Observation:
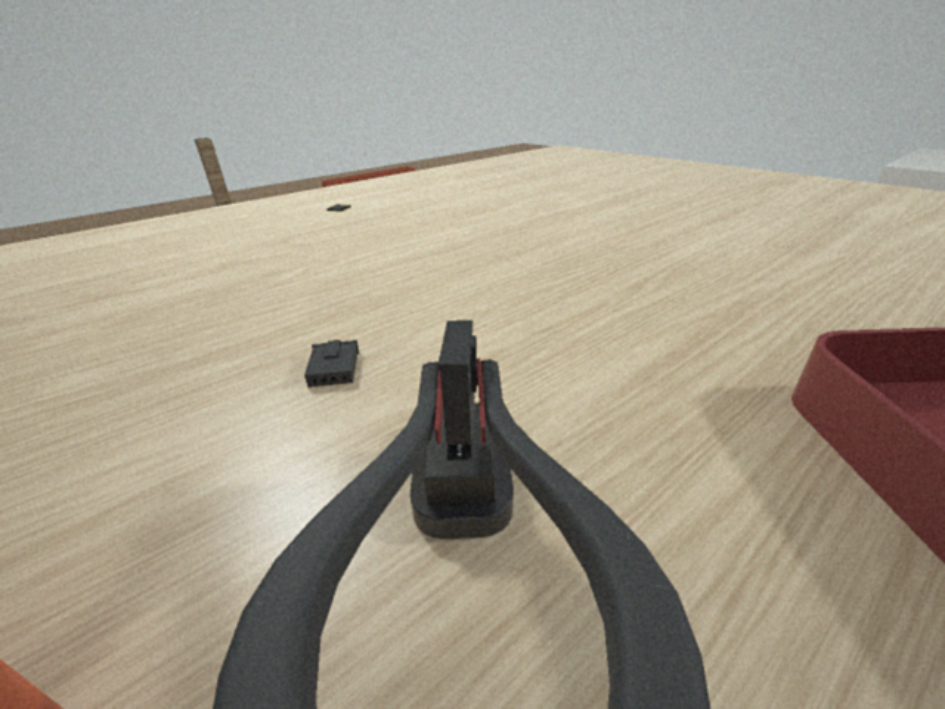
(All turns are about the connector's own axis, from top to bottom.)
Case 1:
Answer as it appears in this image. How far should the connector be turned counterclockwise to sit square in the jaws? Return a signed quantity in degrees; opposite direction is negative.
4

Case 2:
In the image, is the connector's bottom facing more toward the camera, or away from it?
away
